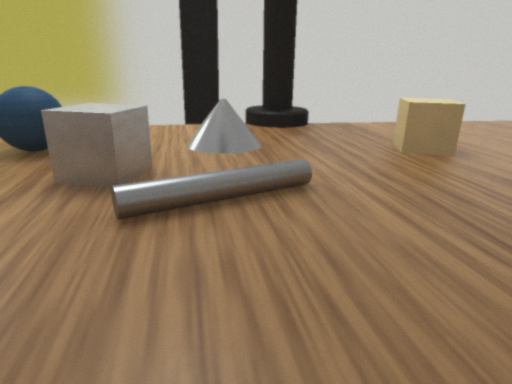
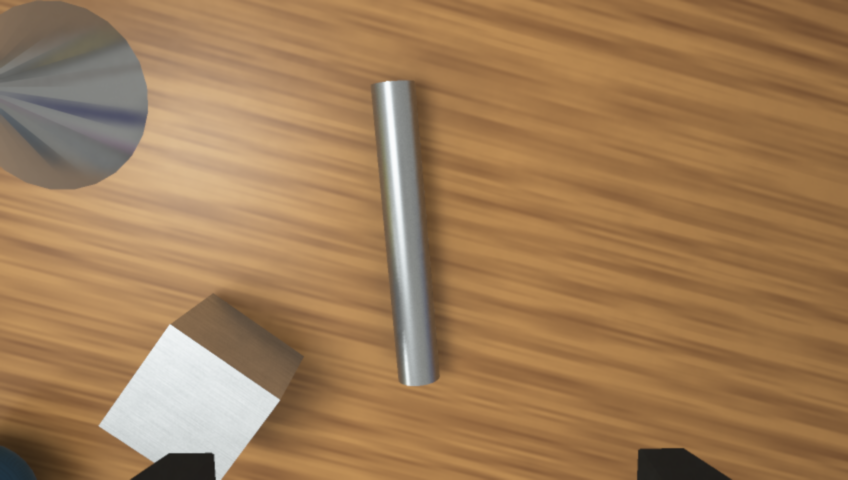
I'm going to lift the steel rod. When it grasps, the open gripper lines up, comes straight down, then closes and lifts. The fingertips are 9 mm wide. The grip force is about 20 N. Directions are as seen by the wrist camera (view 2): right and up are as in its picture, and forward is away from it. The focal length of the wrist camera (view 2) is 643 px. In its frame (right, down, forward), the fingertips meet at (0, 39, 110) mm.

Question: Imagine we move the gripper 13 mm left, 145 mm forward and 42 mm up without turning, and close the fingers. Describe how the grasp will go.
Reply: The fingers miss it, and close on air.

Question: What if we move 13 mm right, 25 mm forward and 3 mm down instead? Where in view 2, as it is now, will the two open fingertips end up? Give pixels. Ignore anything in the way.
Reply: (314, 444) and (656, 440)

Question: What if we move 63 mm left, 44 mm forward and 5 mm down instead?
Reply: (12, 428) and (312, 425)

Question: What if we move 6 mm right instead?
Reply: (252, 472) and (674, 468)

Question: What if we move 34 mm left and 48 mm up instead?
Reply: (14, 193) and (436, 189)

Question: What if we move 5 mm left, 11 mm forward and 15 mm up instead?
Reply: (209, 371) and (593, 367)
